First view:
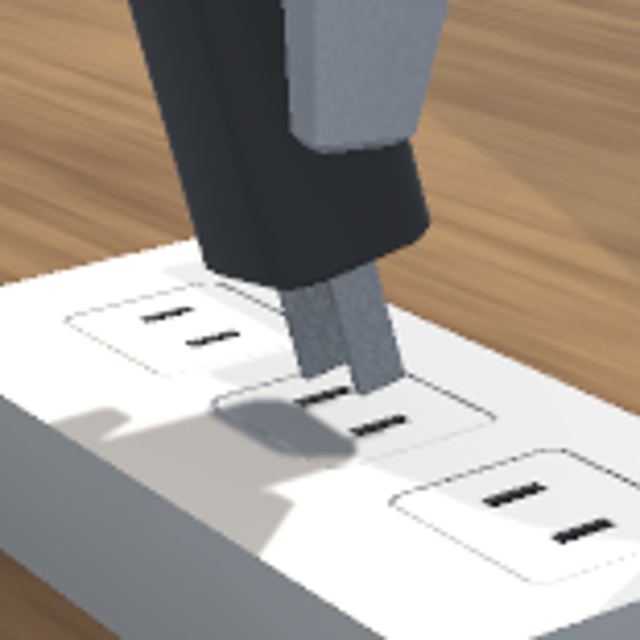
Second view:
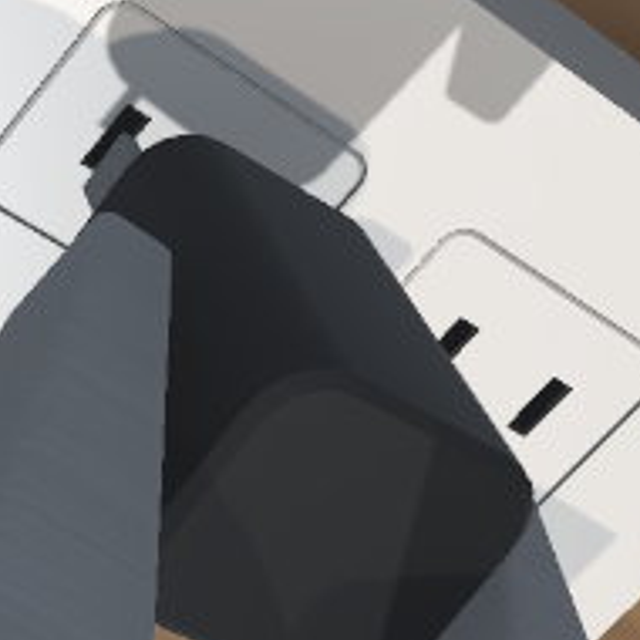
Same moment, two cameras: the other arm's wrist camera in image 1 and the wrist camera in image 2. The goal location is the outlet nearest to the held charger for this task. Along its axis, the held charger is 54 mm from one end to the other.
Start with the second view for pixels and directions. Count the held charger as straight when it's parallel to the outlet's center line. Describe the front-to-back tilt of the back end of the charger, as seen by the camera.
Leaning toward the camera

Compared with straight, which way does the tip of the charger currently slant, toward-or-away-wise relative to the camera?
Away from the camera

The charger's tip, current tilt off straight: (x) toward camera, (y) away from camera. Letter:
y

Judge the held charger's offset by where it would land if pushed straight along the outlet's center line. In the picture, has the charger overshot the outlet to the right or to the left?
It has overshot to the left.

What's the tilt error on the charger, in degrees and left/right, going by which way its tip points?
10.8° left

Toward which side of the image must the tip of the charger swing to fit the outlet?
Right

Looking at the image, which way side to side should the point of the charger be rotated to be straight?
Right
